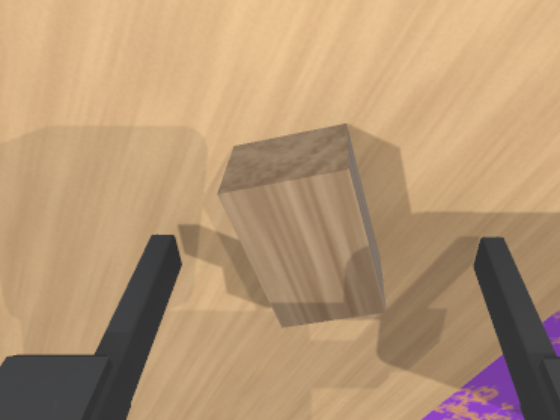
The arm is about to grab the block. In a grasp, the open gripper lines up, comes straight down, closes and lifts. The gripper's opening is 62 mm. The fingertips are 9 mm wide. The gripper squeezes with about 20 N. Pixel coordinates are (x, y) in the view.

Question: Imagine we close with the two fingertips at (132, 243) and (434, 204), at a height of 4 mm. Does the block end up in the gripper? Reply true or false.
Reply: true
